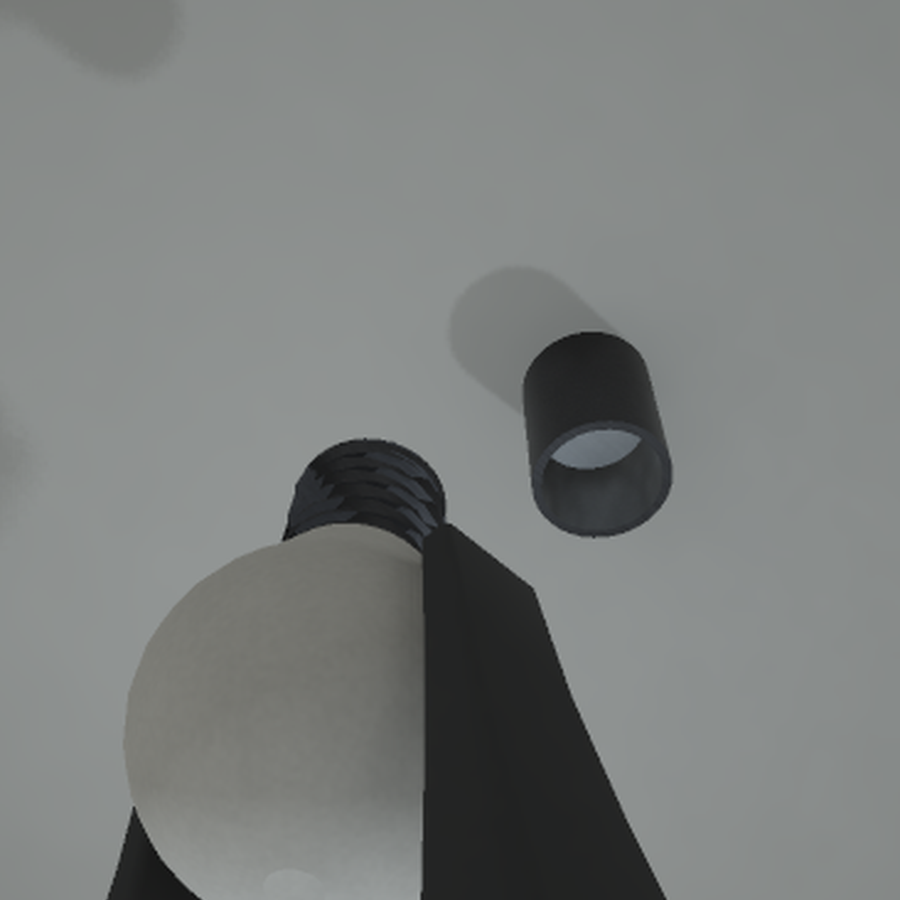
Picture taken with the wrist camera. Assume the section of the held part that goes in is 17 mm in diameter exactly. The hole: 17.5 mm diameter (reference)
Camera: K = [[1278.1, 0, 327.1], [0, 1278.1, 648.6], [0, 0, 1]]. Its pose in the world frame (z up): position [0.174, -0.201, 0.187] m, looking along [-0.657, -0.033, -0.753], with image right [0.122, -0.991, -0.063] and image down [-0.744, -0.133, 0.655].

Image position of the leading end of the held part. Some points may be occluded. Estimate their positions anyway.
(371, 502)
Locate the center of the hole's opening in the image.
(601, 481)
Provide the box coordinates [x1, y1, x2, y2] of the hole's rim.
[541, 429, 662, 530]
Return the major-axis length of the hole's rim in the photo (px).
122 px
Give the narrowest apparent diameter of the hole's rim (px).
98 px
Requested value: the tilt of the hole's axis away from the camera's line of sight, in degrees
34°
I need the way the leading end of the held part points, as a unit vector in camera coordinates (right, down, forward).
[0.13, -0.63, 0.76]
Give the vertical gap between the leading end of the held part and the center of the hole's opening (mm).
43.8 mm
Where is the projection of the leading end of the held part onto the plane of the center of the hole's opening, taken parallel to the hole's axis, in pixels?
(383, 317)
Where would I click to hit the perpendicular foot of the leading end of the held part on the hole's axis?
(637, 683)
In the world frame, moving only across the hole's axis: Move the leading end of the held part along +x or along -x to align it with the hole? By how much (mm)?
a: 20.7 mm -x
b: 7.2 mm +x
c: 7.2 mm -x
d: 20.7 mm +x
a
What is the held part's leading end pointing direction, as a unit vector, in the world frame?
[-0.02, -0.07, -1.00]
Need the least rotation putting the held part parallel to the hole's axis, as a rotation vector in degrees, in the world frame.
[4, -1, 0]
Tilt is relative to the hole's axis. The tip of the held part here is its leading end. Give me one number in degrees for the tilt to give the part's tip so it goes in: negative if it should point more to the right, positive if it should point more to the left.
+4°
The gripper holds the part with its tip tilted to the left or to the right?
The tip is tilted to the right.
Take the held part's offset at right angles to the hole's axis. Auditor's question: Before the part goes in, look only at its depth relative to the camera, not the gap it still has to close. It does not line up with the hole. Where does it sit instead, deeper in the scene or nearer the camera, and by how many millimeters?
Nearer the camera, 29.5 mm
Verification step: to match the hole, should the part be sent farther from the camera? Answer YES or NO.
YES
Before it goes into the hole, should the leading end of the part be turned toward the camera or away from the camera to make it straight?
toward
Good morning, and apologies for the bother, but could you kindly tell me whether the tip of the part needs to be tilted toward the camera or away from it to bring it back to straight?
Toward
